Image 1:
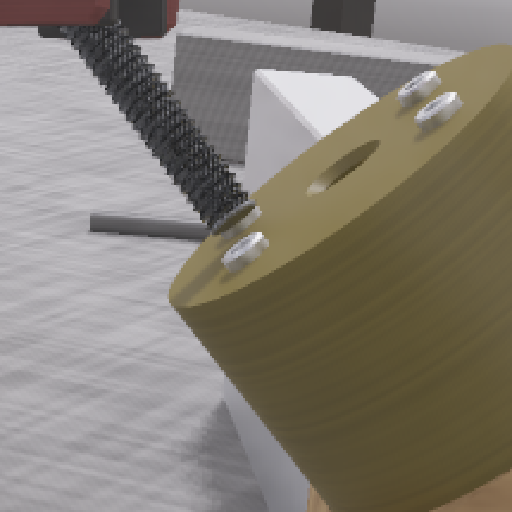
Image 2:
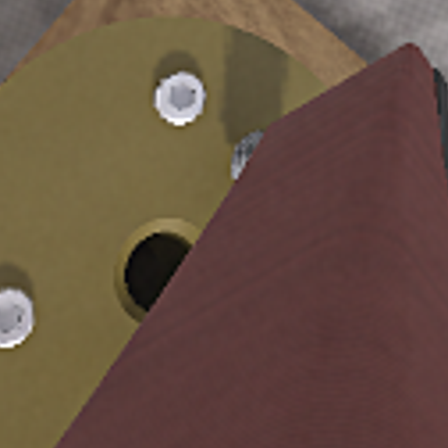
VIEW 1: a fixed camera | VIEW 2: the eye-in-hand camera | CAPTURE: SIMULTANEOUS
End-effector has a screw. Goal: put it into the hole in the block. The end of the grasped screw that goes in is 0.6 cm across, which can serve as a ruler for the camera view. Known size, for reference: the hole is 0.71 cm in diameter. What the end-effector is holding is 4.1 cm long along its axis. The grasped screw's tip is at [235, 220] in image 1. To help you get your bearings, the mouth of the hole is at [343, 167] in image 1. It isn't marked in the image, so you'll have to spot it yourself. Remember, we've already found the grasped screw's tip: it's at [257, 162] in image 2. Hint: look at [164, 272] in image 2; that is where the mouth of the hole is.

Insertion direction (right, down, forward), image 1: [0.59, 0.76, 0.26]

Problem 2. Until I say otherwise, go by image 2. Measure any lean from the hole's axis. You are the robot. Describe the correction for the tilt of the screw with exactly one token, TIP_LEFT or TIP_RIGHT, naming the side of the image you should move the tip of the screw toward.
TIP_RIGHT

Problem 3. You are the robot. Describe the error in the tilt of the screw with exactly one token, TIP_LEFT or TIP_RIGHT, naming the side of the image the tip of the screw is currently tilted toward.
TIP_LEFT
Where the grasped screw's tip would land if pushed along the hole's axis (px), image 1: [247, 236]

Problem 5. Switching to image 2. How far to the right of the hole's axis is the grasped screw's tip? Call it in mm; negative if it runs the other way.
+7.6

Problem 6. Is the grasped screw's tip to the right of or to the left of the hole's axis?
Right

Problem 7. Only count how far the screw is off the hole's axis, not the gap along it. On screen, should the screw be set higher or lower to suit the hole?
lower
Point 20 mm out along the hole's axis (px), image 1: [227, 10]

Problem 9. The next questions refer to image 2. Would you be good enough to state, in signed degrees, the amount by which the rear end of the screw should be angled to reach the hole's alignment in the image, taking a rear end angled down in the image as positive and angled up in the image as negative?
-10.3°
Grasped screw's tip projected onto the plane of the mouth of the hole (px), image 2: [252, 163]
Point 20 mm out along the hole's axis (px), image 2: [205, 270]
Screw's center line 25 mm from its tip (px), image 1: [94, 31]

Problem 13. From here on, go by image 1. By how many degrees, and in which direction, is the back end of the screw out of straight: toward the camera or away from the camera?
19.8°, away from the camera

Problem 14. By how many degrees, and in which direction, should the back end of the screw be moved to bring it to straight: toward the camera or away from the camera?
19.8°, toward the camera
